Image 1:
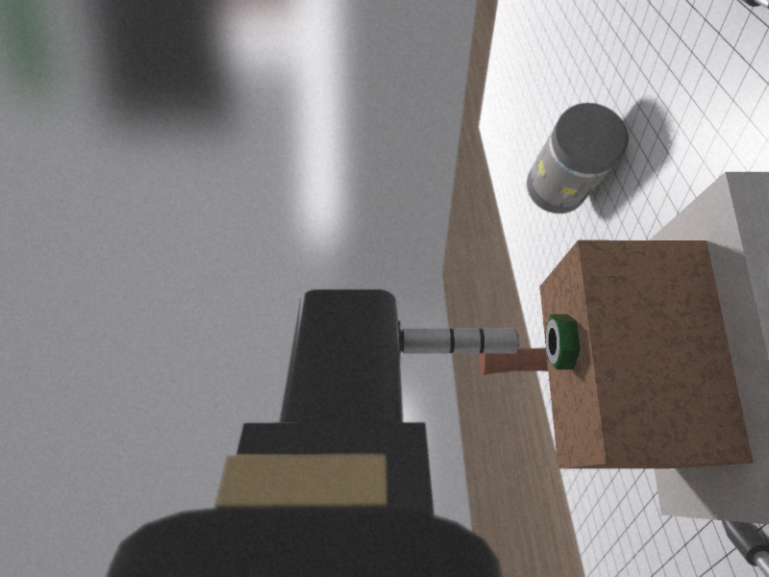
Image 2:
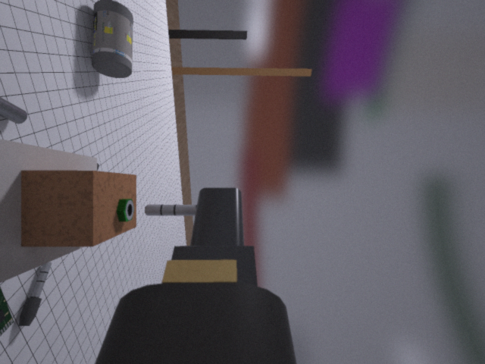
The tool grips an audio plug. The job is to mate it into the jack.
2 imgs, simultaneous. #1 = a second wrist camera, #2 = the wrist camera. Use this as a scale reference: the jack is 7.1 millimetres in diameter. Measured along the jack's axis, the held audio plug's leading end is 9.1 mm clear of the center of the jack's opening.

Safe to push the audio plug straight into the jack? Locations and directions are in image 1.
Yes. It's lined up and straight, so guide it straight in.
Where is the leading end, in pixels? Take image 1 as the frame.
(517, 341)
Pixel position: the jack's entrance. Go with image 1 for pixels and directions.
(552, 341)
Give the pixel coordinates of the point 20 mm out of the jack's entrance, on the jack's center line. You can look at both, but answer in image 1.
(474, 341)
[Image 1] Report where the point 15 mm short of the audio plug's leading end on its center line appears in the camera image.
(458, 340)
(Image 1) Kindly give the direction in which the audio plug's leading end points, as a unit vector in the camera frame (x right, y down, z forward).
[1.00, 0.00, 0.02]
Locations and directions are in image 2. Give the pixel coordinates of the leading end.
(145, 210)
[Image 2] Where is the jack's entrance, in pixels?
(129, 210)
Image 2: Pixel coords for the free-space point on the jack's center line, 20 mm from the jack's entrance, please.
(164, 210)
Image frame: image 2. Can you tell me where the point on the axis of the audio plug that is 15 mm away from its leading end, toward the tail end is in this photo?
(172, 210)
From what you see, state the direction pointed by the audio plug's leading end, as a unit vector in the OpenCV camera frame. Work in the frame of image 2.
[-1.00, 0.00, -0.02]
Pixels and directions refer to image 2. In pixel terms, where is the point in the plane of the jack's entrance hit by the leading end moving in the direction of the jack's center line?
(129, 210)
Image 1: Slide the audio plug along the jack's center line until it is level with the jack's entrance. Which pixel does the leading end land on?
(552, 341)
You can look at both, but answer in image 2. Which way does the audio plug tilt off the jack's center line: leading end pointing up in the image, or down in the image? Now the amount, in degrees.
0 deg
